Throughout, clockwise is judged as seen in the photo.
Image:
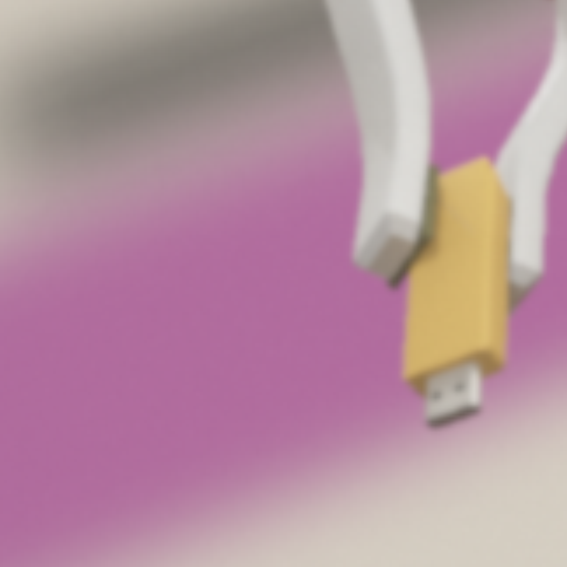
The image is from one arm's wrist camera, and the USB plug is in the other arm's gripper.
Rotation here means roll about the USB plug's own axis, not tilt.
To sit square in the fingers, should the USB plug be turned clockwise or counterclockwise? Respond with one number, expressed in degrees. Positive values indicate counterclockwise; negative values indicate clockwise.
31
